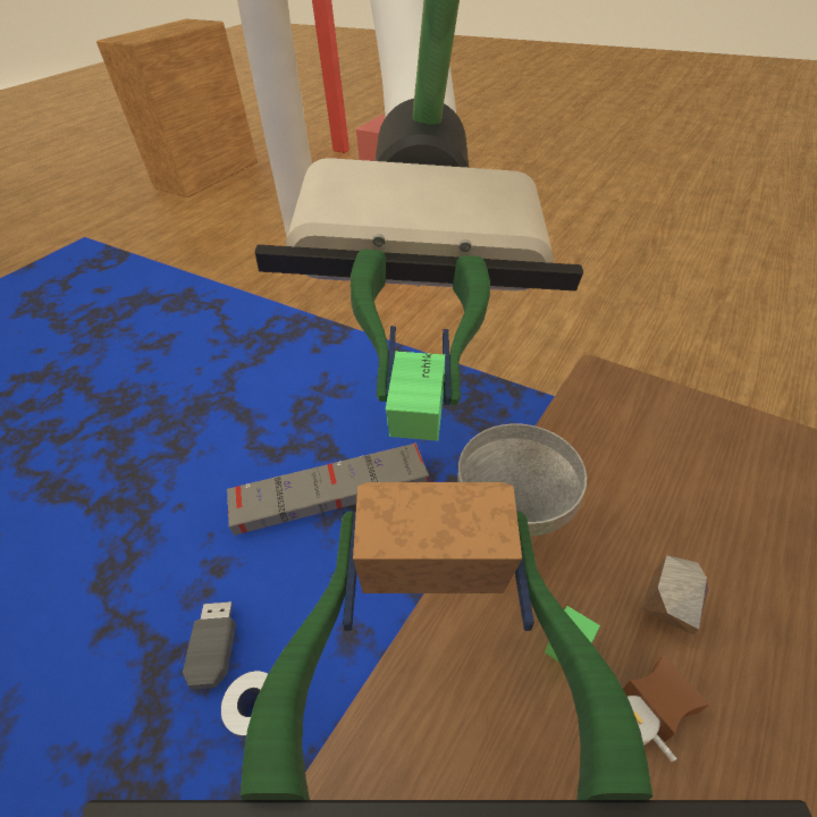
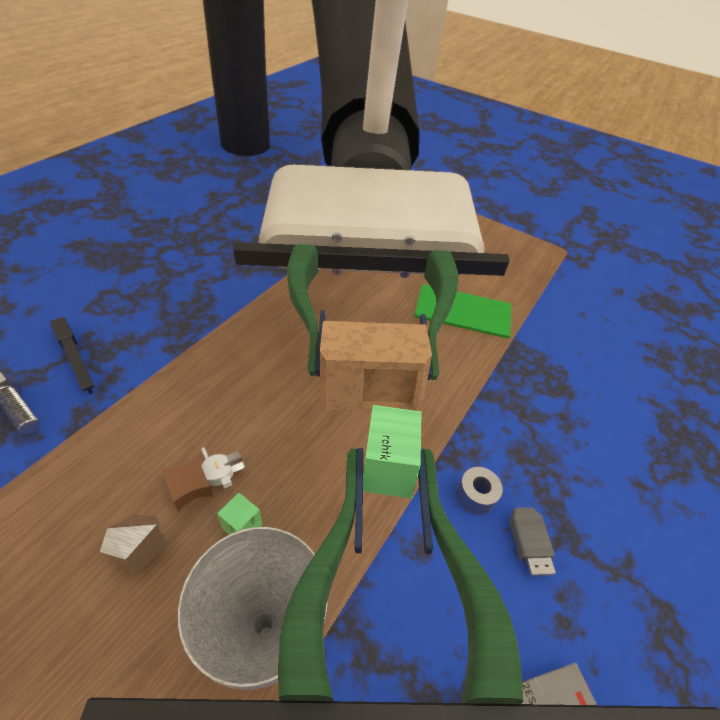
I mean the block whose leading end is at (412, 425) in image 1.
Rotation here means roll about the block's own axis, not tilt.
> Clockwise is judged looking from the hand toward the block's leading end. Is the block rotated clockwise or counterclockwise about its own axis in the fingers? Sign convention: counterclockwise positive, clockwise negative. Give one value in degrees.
-5
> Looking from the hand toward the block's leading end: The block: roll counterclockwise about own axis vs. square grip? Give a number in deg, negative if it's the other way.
-5
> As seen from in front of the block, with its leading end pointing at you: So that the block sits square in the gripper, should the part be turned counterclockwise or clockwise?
clockwise
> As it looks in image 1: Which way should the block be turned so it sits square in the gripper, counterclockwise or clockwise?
clockwise
